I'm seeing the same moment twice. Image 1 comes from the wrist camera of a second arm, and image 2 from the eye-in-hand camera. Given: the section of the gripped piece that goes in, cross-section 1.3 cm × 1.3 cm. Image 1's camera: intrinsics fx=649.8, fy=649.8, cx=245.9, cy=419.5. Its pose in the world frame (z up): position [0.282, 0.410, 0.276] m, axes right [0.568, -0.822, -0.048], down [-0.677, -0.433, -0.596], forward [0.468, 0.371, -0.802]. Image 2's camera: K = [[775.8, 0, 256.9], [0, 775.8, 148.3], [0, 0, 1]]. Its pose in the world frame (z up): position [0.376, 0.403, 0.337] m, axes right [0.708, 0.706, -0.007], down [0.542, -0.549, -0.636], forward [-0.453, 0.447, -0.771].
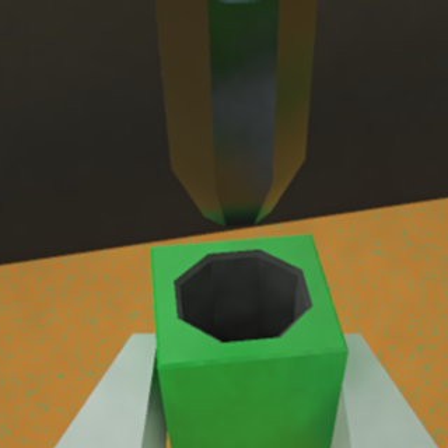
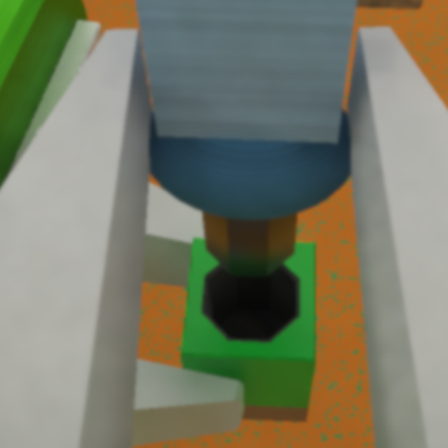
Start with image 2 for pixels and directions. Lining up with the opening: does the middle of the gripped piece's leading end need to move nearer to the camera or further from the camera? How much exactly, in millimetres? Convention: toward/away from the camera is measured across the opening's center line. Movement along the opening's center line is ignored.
Nearer, 1 mm

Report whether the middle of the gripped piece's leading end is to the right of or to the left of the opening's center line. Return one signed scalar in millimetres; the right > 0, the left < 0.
0
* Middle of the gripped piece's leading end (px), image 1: [236, 205]
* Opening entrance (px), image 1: [242, 293]
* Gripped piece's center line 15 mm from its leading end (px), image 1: [234, 57]
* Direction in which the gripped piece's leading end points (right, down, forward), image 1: [0.00, 0.61, 0.79]
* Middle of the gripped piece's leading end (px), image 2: [251, 256]
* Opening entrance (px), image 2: [251, 295]
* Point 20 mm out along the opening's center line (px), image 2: [250, 234]
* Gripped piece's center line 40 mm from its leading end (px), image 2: [249, 85]
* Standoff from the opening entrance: 12 mm
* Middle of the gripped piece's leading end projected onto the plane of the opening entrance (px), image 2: [251, 292]
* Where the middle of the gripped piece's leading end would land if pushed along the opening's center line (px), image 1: [237, 293]
